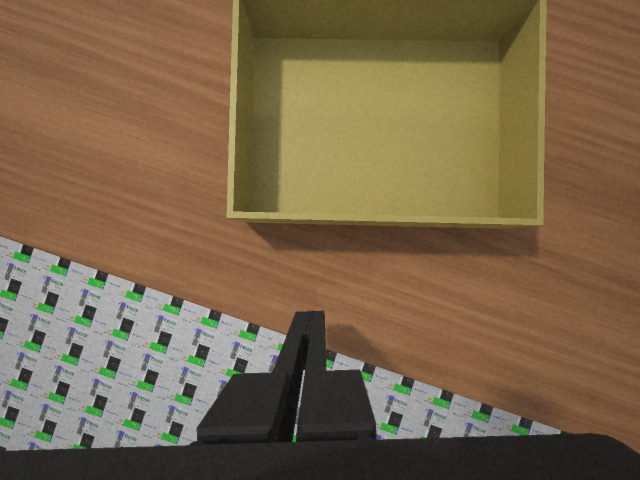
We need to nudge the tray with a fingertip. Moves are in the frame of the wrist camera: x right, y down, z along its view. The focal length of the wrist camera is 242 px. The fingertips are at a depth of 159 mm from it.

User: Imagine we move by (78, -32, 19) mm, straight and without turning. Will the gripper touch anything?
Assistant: No
